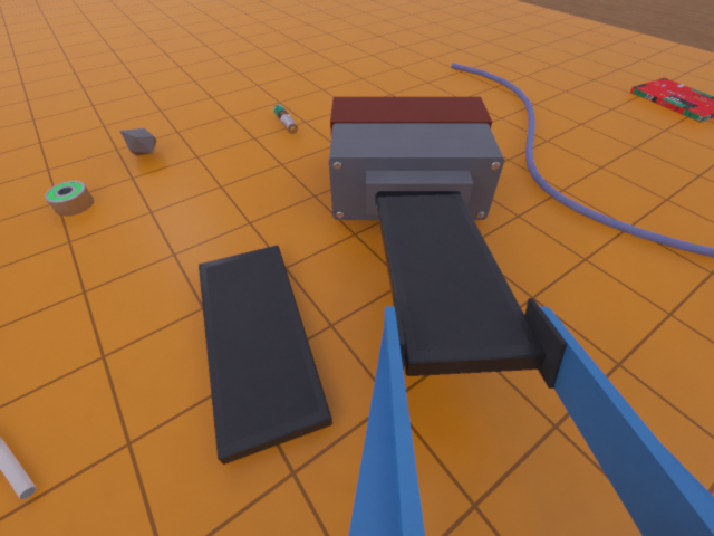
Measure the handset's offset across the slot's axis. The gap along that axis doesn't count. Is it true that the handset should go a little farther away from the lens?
Yes
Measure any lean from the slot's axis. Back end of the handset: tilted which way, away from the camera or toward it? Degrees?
Toward the camera, 8°
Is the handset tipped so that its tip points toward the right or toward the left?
Its tip points toward the left.
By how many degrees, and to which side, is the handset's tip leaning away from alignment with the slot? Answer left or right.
5 degrees, left
